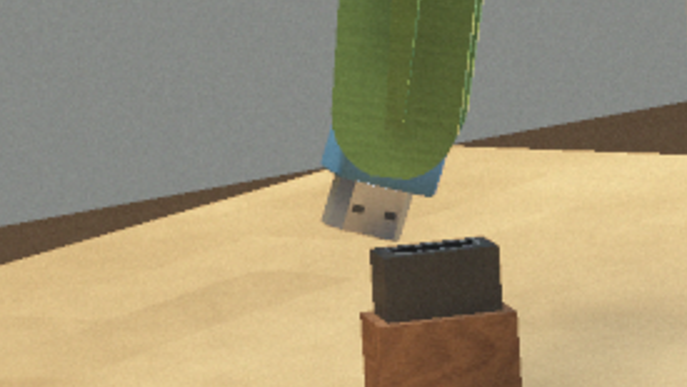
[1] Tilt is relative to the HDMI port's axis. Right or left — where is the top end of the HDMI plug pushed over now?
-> It is pushed over to the right.
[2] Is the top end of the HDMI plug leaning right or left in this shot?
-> Right.
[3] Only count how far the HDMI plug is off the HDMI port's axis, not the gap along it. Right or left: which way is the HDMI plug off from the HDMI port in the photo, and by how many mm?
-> Left, 11.9 mm
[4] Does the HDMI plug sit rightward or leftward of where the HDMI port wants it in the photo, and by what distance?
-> Leftward, 11.9 mm
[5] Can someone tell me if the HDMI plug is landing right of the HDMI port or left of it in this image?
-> It's landing left of it.
